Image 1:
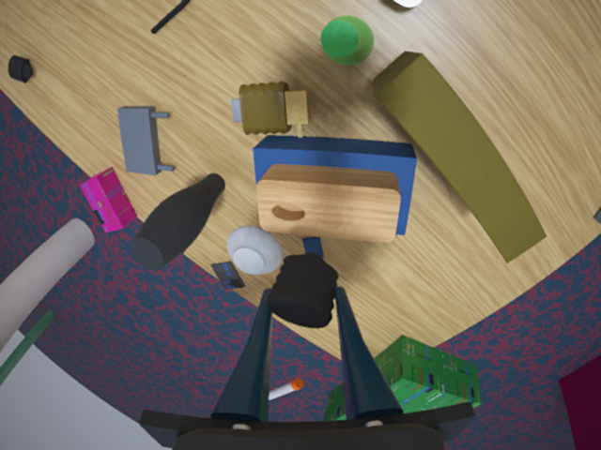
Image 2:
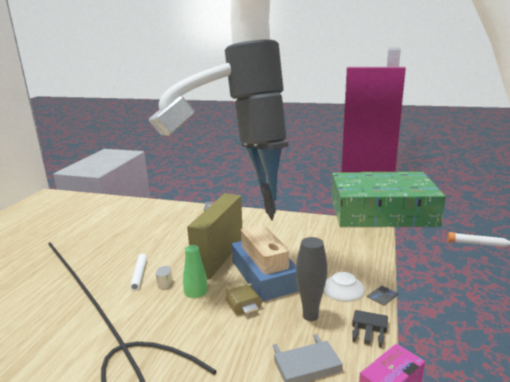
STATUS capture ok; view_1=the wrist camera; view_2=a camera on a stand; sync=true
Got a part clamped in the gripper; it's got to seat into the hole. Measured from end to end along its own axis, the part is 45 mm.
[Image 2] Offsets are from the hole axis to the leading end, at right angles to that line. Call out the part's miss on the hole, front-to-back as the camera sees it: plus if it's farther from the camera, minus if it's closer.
+22.0 mm

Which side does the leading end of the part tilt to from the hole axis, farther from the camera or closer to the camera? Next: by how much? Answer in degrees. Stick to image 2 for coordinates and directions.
farther, 1 degree

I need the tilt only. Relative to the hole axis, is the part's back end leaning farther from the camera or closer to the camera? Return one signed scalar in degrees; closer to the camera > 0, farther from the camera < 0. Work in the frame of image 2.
1

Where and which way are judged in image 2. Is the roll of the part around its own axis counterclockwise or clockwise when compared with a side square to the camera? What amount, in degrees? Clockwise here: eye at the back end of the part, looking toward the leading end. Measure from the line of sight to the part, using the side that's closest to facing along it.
Hard to tell from this view: somewhere between 1 degree clockwise and 32 degrees counterclockwise. I'd look again from closer, or from another side.

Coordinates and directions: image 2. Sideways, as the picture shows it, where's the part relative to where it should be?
Too far left

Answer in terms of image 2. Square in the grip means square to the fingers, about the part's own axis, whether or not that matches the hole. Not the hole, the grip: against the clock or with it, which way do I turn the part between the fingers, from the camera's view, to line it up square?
against

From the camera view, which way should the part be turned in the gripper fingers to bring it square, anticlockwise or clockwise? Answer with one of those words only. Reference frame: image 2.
anticlockwise

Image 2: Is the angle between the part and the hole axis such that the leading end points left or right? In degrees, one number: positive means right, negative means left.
7

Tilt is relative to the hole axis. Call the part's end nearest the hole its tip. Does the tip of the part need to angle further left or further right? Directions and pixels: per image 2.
Further left

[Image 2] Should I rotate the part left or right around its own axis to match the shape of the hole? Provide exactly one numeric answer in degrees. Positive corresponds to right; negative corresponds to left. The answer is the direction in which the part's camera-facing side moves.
17

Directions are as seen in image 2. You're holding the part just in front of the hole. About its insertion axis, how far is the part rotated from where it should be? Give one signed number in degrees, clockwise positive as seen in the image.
+17°

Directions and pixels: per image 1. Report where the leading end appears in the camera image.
[314, 255]

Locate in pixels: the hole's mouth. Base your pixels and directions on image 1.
[287, 213]

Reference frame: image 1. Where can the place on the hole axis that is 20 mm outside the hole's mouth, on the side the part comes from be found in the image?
[278, 232]

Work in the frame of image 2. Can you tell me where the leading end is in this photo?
[271, 219]

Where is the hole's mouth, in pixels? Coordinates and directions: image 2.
[273, 246]

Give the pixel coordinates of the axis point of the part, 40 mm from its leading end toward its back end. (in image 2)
[267, 190]

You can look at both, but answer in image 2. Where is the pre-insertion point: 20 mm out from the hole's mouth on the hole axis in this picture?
[273, 232]

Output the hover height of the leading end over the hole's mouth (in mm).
26.3 mm

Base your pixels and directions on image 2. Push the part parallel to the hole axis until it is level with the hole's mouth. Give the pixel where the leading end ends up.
[272, 238]

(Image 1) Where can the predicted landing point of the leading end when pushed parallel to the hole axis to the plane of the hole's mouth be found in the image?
[322, 228]

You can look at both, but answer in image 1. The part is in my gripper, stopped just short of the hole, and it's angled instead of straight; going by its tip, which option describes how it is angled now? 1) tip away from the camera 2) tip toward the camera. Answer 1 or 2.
1

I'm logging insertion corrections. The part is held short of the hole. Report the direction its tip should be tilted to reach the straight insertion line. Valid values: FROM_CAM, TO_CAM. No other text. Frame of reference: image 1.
TO_CAM
